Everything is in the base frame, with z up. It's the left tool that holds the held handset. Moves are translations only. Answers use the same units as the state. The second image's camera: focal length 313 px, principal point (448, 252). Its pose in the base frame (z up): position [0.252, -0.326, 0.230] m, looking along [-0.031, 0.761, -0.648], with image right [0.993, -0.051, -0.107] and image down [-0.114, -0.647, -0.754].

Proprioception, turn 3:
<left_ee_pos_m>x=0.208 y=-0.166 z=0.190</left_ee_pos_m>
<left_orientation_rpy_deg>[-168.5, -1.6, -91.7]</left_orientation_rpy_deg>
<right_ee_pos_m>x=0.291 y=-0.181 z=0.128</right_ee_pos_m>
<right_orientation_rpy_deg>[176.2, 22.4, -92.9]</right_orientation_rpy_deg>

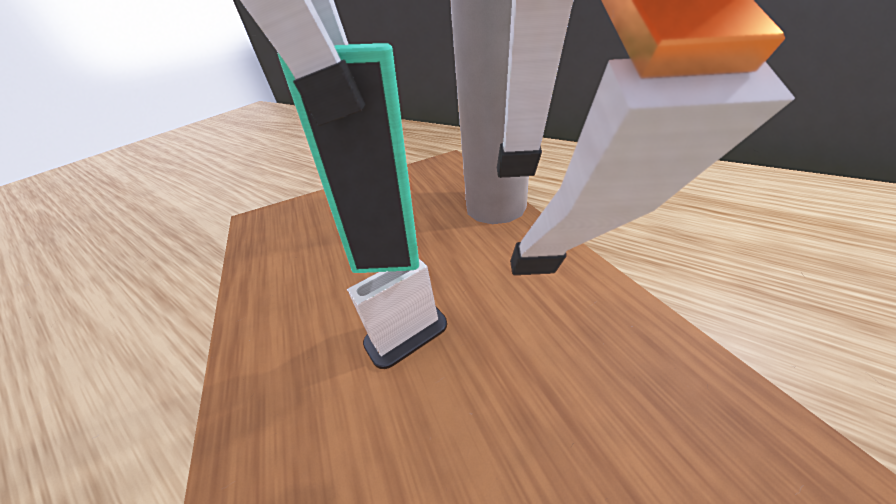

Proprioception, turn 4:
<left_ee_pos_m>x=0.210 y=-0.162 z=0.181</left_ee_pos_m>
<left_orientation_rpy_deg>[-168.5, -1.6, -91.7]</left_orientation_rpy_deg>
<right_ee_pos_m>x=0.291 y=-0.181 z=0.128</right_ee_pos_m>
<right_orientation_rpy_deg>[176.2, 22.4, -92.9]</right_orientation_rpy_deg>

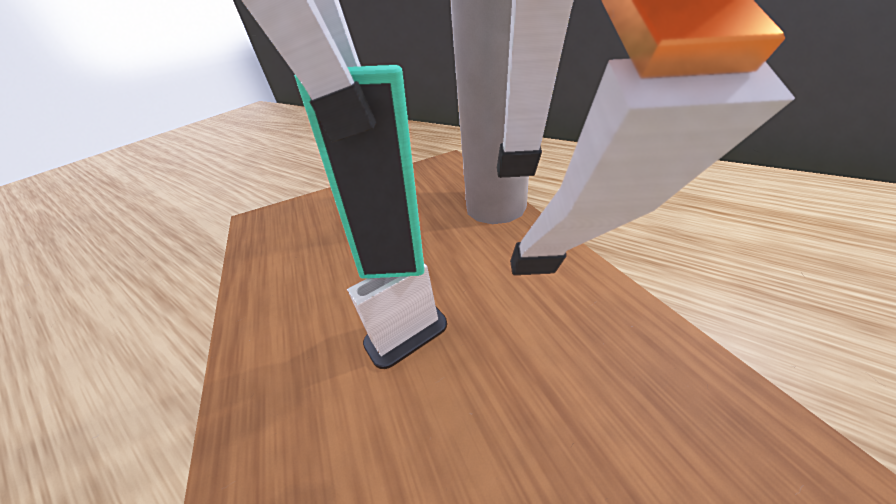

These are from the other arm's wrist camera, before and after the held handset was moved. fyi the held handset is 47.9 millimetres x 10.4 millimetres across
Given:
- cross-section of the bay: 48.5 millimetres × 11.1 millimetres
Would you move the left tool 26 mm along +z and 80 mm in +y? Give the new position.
x=0.210 y=-0.082 z=0.207
